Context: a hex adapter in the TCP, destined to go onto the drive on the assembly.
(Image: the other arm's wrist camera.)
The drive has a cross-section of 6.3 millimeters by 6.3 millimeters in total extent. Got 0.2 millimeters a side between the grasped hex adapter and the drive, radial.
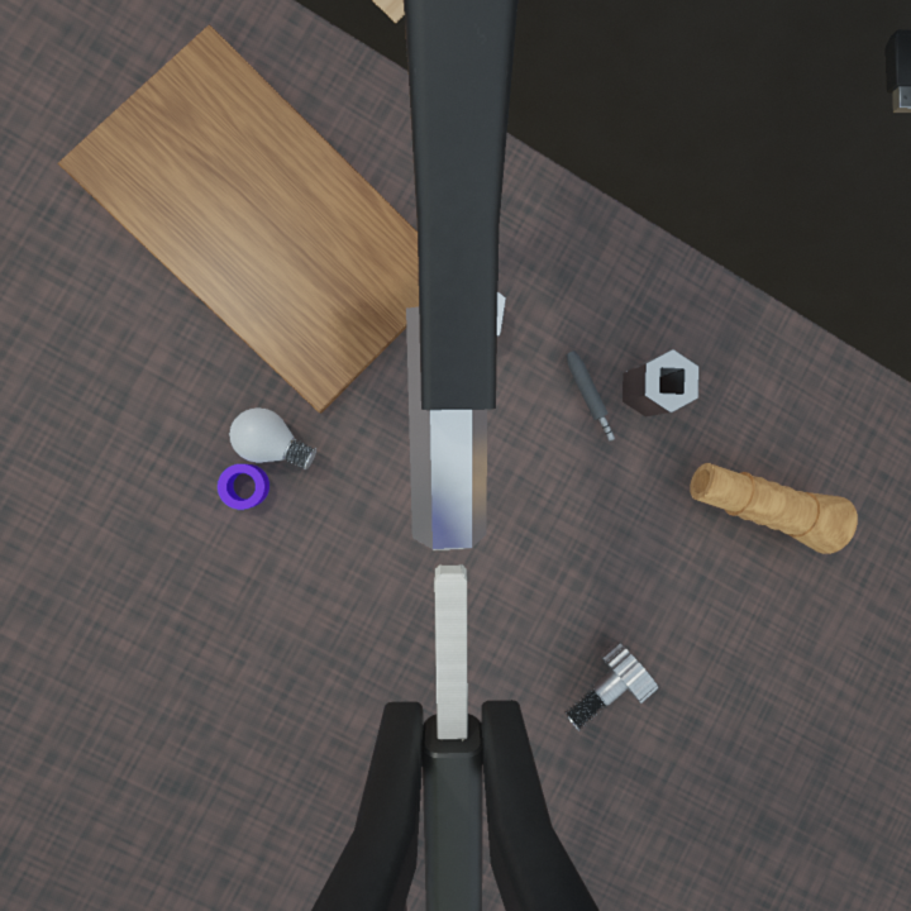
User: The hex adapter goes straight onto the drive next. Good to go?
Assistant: No. Roll the hex adapter 4.8° clockwise, as seen from its tail end. Then slide it straight on.
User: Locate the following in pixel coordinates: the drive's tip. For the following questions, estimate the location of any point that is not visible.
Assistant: (450, 569)
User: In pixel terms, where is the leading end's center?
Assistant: (449, 537)
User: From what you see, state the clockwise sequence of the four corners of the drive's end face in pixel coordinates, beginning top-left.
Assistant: (438, 564), (463, 564), (464, 575), (437, 575)
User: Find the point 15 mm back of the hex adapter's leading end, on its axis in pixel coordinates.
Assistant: (448, 464)
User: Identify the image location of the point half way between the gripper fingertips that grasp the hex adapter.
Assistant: (454, 400)
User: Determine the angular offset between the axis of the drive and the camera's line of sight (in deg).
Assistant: 65.6°
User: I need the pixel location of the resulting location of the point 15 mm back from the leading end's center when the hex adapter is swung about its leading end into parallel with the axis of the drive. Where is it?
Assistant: (448, 464)
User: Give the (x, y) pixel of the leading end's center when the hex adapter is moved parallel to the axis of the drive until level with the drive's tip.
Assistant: (449, 569)
